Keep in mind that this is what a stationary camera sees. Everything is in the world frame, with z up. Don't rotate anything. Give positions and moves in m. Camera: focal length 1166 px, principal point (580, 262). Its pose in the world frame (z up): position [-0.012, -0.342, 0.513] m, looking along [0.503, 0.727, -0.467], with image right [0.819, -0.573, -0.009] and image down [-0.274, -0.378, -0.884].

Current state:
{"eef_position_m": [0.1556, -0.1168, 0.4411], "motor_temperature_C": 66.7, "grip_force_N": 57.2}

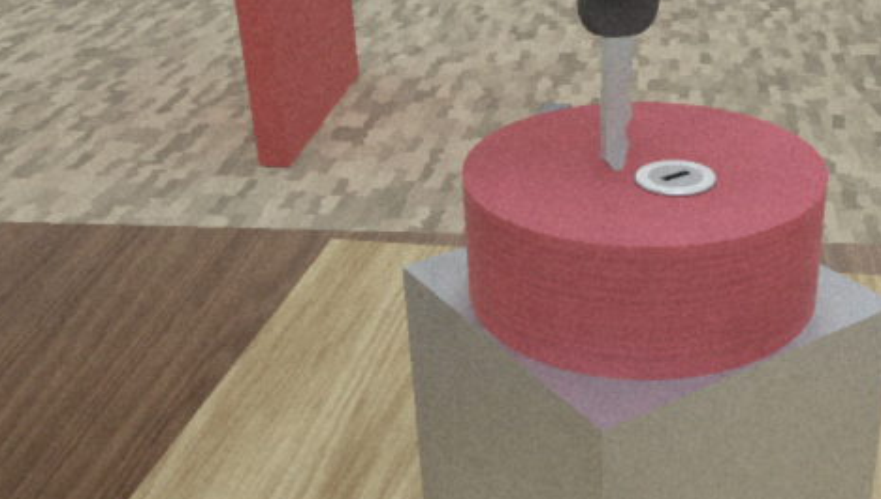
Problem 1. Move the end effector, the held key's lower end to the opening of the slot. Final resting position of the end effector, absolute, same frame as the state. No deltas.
[0.1674, -0.1262, 0.4394]
